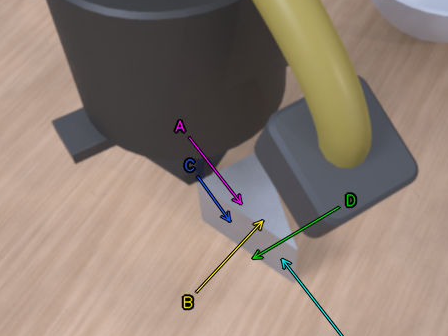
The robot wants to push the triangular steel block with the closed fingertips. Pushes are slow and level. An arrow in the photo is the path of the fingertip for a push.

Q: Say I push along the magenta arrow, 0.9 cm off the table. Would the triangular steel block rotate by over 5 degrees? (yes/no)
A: no
